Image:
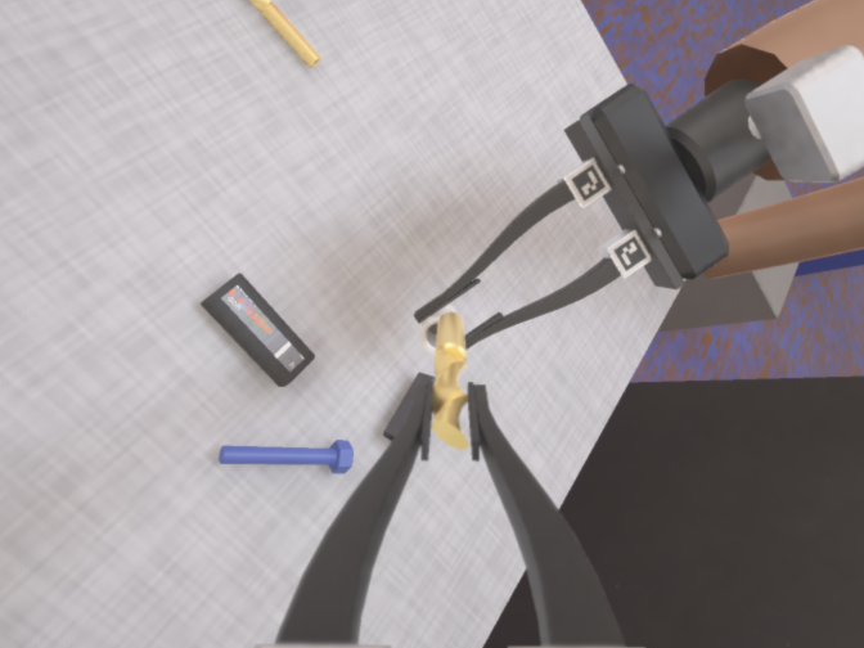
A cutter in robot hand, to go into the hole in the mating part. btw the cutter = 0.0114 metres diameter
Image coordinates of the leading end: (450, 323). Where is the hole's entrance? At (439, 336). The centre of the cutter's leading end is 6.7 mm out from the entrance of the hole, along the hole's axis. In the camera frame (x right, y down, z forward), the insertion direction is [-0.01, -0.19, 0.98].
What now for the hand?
Tilt the cutter's rear end 3° up in the image, pivoting on its leading end. Shift the cutter 0.49 cm left and 0.74 cm down in the image. Then push it straight in.
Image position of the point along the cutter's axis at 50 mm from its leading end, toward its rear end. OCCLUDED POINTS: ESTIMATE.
(450, 363)
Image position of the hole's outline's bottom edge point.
(439, 349)
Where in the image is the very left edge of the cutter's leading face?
(440, 323)
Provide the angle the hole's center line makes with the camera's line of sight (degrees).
14°
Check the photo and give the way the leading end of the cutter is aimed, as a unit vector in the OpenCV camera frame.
[0.01, -0.24, 0.97]
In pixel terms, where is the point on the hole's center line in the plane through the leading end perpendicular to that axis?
(439, 339)
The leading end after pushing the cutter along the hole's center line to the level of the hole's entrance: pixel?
(450, 320)
